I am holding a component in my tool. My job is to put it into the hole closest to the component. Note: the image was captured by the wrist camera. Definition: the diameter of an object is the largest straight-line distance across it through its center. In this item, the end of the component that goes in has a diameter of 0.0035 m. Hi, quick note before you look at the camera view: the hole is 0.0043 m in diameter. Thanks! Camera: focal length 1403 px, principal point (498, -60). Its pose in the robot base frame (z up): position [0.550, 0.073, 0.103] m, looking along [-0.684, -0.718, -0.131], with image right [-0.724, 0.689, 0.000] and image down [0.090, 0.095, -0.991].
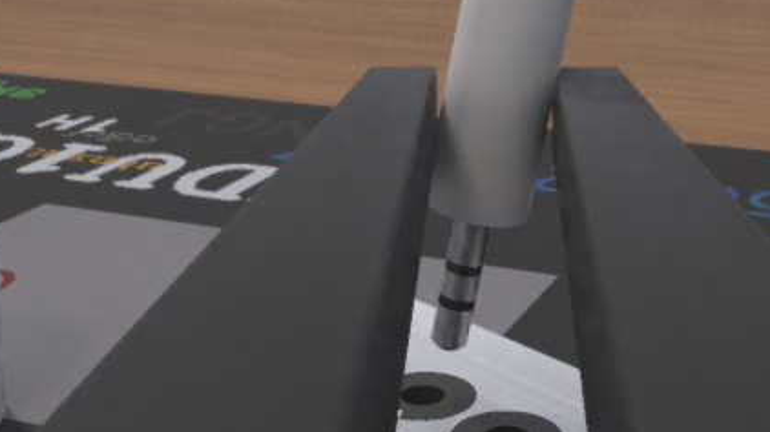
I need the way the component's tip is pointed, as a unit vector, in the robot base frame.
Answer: [0.13, -0.14, -0.98]

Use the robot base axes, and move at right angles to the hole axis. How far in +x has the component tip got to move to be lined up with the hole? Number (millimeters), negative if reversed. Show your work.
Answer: Move right ≈ -2.4 mm, along [-0.76, 0.65, 0.00]
Move away from the camera ≈ -0.6 mm, along [-0.65, -0.76, 0.00]
x: -2.4 × -0.76 + -0.6 × -0.65 = 2.2 mm
Answer: 2.2

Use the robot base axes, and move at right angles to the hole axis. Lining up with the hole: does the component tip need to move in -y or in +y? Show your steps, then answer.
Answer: Move right ≈ -2.4 mm, along [-0.76, 0.65, 0.00]
Move away from the camera ≈ -0.6 mm, along [-0.65, -0.76, 0.00]
y: -2.4 × 0.65 + -0.6 × -0.76 = -1.1 mm
Answer: -y

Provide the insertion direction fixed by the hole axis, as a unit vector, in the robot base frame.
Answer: [0.00, 0.00, -1.00]

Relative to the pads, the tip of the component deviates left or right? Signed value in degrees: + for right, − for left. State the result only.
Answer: -11

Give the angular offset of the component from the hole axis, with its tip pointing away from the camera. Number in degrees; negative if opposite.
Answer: 1

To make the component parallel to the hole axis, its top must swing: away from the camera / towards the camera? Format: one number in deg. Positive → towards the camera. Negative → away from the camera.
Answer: -1

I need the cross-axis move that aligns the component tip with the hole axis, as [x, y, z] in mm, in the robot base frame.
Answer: [2.2, -1.1, 0.0]
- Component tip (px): (447, 345)
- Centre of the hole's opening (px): (423, 395)
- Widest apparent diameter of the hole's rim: 45 px
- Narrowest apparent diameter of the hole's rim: 20 px
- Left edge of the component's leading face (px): (435, 342)
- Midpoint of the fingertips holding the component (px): (494, 105)
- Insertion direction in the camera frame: [0.00, 0.99, 0.13]
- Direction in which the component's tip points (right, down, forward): [-0.19, 0.97, 0.14]
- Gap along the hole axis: 4.7 mm
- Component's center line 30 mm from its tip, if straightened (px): (446, 35)
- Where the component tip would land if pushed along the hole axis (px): (447, 392)
